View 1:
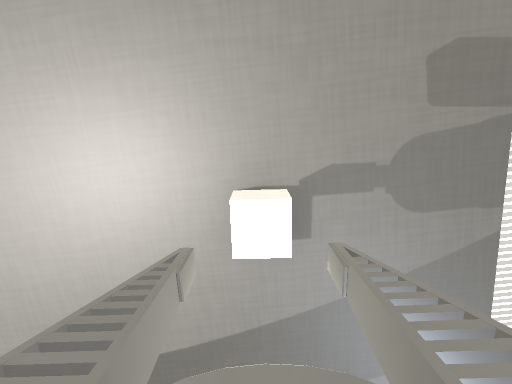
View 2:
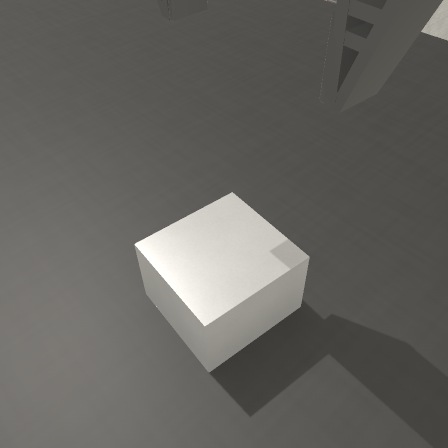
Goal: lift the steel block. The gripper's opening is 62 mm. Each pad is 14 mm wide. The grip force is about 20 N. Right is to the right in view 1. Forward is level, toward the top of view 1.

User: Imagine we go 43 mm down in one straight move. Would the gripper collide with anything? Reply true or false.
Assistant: false
